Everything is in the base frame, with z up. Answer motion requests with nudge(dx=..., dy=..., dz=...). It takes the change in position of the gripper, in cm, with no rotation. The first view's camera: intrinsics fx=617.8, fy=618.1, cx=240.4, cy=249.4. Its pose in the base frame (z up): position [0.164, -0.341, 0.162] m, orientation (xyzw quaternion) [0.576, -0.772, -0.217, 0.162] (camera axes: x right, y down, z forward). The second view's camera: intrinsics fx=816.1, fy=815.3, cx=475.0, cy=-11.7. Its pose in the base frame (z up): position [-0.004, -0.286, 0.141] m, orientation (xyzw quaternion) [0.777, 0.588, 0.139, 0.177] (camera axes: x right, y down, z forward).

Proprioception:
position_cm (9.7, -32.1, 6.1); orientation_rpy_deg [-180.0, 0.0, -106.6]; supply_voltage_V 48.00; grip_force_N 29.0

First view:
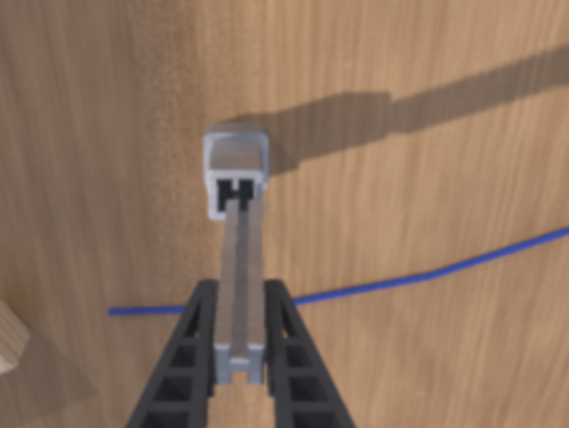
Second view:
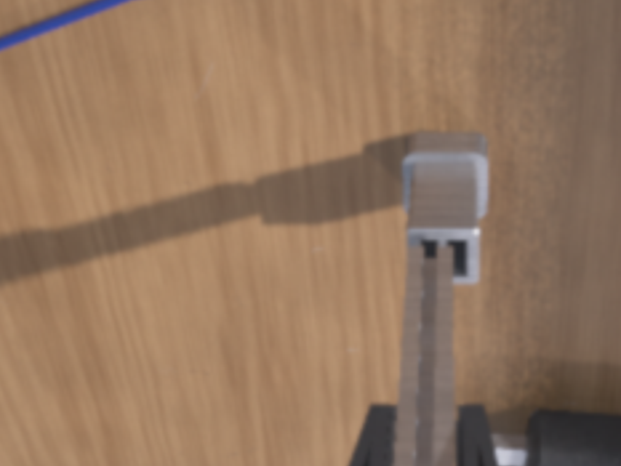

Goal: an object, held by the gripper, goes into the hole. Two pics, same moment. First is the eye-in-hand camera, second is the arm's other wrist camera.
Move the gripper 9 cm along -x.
nudge(dx=-9.0, dy=0.0, dz=0.0)
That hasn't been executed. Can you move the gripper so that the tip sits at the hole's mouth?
nudge(dx=0.3, dy=0.1, dz=-0.4)
